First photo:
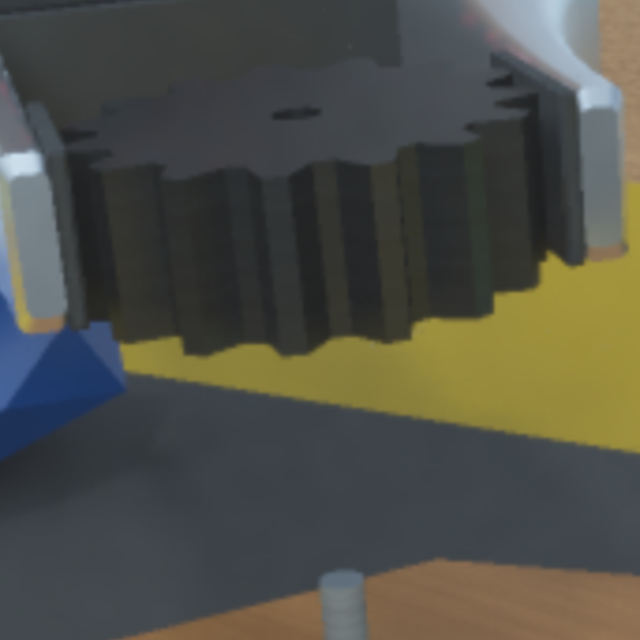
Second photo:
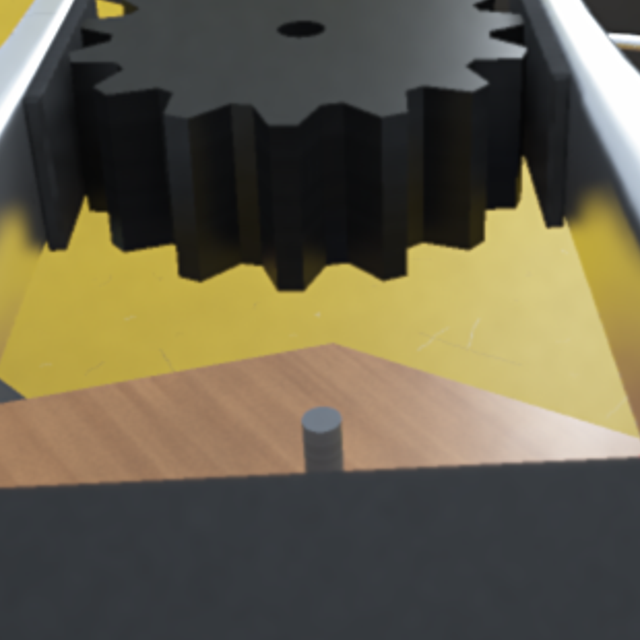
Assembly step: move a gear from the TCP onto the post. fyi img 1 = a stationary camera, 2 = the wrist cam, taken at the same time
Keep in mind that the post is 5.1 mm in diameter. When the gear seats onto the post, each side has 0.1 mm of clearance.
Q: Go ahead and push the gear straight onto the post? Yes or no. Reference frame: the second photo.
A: Yes. It's lined up and straight, so guide it straight on.
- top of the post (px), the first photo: (341, 579)
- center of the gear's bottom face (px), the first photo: (314, 280)
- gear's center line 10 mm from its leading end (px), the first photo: (304, 187)
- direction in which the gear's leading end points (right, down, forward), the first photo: [0.08, 0.89, 0.45]
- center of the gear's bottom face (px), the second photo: (307, 172)
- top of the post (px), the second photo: (321, 419)
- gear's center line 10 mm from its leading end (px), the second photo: (303, 92)
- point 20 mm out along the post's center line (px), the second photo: (313, 282)
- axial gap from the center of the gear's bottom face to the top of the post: 34.6 mm
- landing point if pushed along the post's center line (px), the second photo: (321, 418)
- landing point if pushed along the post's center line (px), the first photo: (341, 579)
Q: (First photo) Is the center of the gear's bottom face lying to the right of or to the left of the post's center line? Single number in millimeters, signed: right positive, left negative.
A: 0.0
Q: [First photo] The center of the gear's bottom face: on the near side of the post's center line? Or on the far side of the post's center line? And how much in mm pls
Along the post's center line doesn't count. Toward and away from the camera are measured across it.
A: 0.1 mm to the near side
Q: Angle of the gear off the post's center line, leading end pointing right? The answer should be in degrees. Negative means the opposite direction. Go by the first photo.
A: +1
